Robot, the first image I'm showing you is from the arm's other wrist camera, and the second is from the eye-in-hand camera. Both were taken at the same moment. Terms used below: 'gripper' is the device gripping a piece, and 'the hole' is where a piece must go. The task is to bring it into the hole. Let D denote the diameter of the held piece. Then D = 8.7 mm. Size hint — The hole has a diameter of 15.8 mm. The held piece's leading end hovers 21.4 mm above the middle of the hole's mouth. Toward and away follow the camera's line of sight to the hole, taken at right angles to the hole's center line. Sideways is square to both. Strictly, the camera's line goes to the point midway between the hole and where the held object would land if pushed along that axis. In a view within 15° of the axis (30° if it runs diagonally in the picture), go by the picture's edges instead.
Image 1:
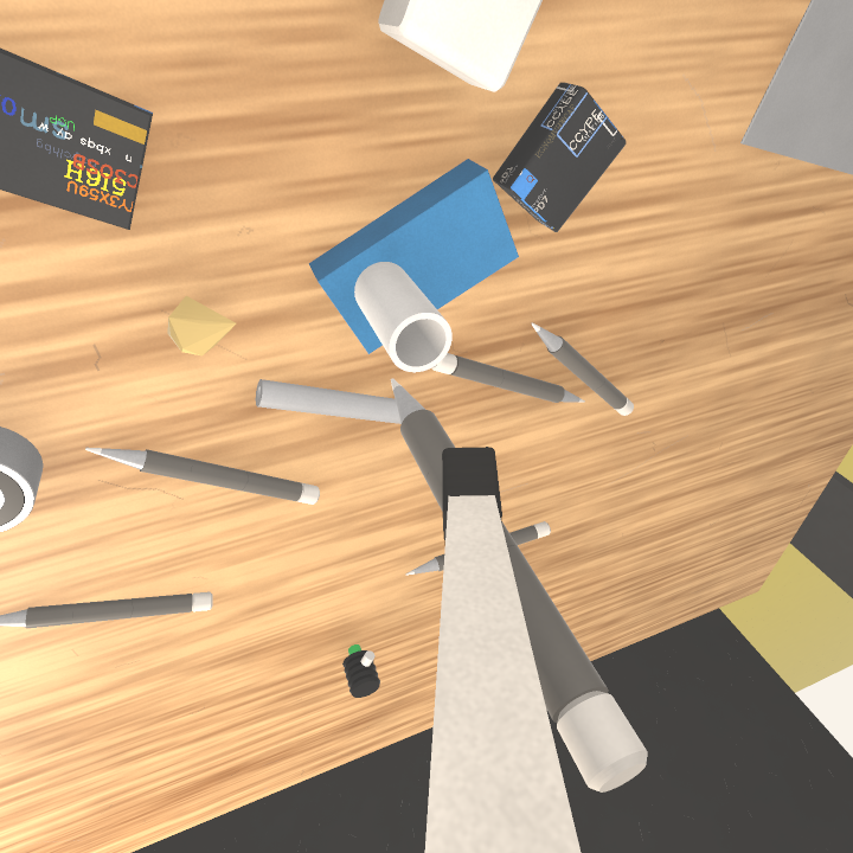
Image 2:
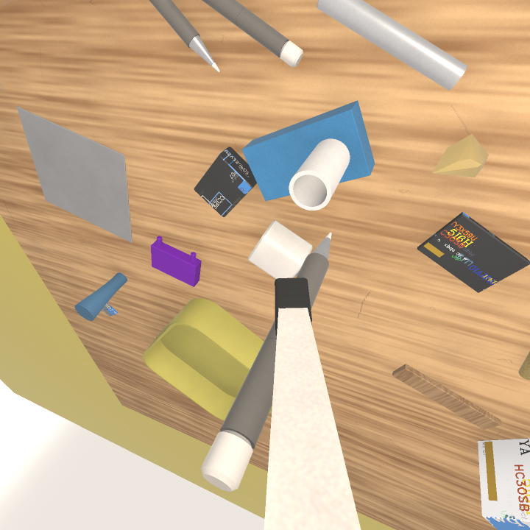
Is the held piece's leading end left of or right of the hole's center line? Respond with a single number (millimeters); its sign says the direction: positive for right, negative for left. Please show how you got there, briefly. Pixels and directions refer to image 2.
Leading end at [330, 233], hole at [309, 191]
Gap along the axis ≈ 21.4 mm
Pushed straight in, it lands at [342, 207]
Its miss has a component of 36.3 px right
Scale that way ≈ 2.24 px/mm
Offset = 36.3 / 2.24 = 16.2 mm
So: 16.2
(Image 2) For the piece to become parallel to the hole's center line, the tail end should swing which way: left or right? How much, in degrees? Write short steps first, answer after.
Leading end at [330, 233]
50 mm back along its center line: [288, 325]
If it were straight, that would be at [288, 325]
The difference has a component of 0.0 px left
At about 3.39 px/mm, that's 0.0 / 3.39 = 0.0 mm
Its tail end leans asin(0.0 / 50) = 0° that way
So: 0°
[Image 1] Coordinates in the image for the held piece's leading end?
[392, 379]
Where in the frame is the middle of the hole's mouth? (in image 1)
[421, 343]
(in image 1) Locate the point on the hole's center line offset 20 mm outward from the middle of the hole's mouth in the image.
[446, 379]
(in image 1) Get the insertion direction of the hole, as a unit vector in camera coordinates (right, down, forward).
[-0.35, -0.59, 0.72]
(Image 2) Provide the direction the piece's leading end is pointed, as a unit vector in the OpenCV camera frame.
[0.38, -0.61, 0.69]
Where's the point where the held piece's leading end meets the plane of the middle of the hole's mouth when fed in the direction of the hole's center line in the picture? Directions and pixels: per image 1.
[368, 339]
